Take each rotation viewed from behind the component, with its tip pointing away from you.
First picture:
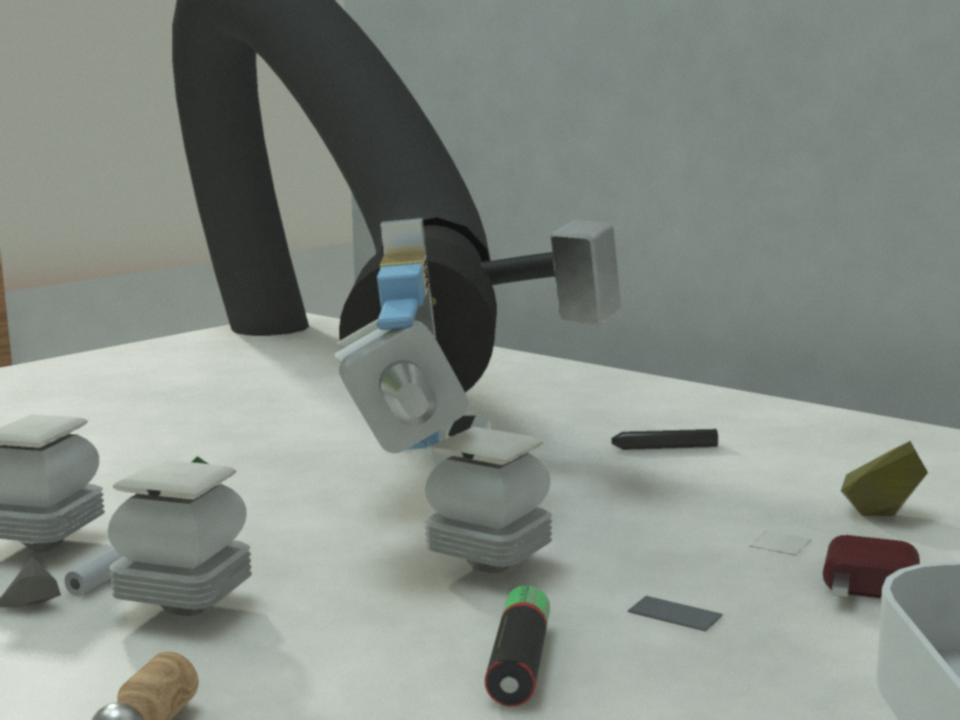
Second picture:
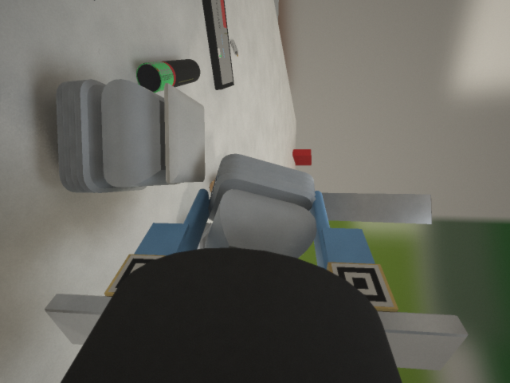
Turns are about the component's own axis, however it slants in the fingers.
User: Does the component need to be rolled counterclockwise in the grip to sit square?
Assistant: Yes
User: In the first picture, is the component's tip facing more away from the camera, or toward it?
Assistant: Toward
